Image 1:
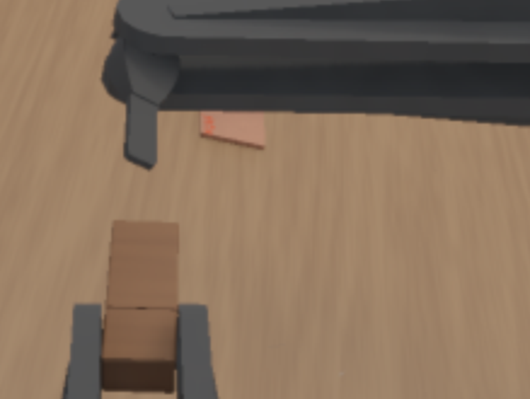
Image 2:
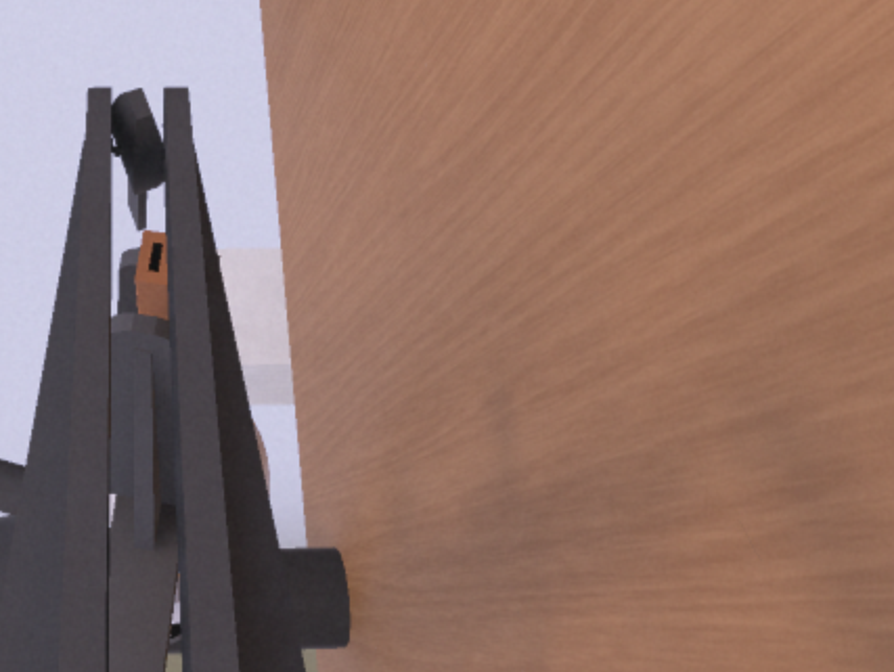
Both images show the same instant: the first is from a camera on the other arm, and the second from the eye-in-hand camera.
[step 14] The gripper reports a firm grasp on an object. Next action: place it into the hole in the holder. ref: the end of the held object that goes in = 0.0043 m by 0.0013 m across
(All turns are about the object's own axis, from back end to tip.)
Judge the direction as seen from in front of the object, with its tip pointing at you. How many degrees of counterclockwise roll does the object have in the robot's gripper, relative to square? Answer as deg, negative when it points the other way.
-18.5
